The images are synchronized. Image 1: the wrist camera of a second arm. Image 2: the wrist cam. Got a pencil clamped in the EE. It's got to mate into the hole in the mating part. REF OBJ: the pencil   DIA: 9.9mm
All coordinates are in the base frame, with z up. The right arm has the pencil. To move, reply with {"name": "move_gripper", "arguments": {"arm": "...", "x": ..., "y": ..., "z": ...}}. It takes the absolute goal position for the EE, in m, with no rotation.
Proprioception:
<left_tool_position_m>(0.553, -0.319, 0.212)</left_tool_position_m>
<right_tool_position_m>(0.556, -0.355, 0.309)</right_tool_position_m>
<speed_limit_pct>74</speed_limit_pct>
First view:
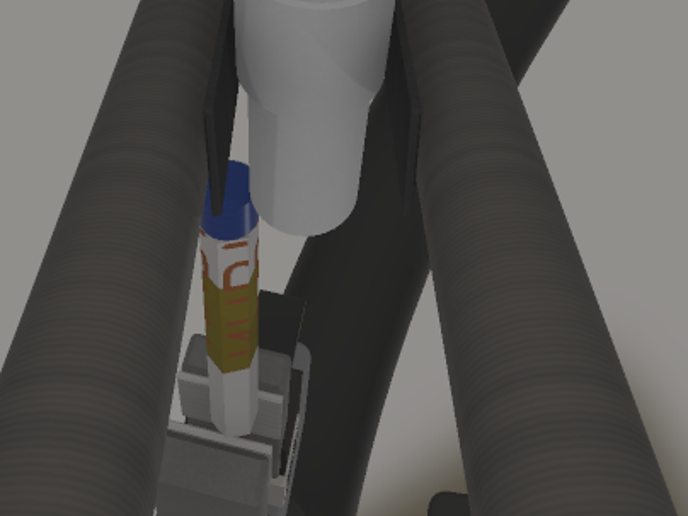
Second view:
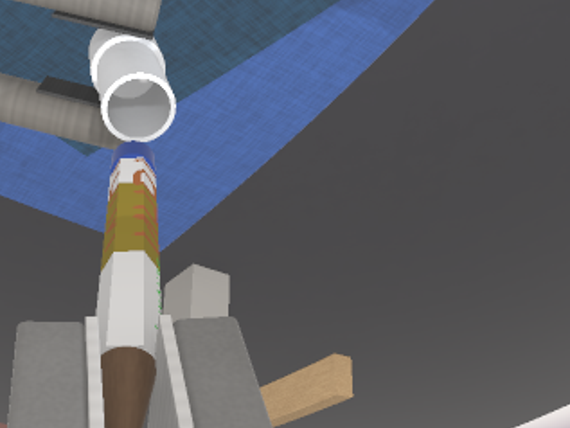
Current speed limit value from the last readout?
74%
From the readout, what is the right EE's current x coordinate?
0.556 m
